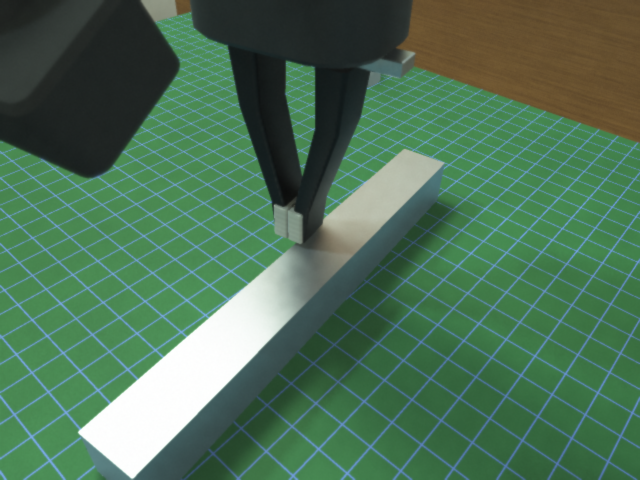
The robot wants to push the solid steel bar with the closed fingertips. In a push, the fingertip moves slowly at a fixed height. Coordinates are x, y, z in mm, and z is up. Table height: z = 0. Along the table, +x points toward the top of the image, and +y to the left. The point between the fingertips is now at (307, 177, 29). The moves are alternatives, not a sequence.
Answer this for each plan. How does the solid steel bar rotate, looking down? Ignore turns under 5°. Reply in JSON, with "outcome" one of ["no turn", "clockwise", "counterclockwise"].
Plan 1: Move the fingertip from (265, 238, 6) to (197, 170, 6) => {"outcome": "counterclockwise"}
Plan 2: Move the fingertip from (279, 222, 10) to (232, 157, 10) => {"outcome": "counterclockwise"}
